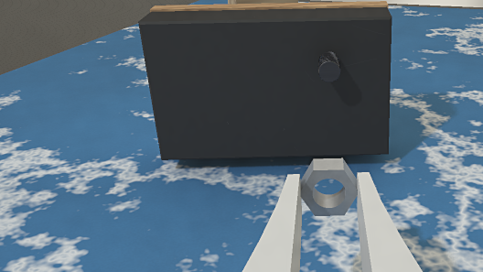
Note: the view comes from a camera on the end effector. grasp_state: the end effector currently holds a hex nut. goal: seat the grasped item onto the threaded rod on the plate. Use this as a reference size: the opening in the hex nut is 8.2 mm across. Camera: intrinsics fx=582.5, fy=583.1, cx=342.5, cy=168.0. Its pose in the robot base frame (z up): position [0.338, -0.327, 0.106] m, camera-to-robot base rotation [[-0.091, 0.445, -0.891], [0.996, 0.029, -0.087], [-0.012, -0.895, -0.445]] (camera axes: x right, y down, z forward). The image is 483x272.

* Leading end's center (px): [328, 180]
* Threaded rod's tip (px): [329, 71]
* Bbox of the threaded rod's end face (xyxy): [318, 61, 340, 82]
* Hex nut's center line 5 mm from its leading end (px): [328, 189]
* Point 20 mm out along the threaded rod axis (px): [330, 90]
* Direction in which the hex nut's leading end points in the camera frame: [-0.03, -0.44, 0.90]
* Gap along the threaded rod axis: 64 mm
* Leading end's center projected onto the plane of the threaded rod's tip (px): [326, 96]
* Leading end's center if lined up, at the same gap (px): [332, 148]
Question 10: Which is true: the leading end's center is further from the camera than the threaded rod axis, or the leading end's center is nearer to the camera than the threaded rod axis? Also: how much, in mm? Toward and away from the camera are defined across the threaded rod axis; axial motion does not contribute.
Further, 9 mm
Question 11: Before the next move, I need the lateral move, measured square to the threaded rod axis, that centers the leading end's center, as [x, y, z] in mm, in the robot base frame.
[-0.2, 1.2, 9.0]
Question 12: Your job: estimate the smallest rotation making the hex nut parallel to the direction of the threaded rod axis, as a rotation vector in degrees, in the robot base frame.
[0, 0, 0]
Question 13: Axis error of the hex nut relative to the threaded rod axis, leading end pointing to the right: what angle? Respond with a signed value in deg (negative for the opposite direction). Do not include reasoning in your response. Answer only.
0
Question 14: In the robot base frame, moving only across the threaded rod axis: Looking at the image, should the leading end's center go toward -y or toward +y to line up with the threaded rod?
+y
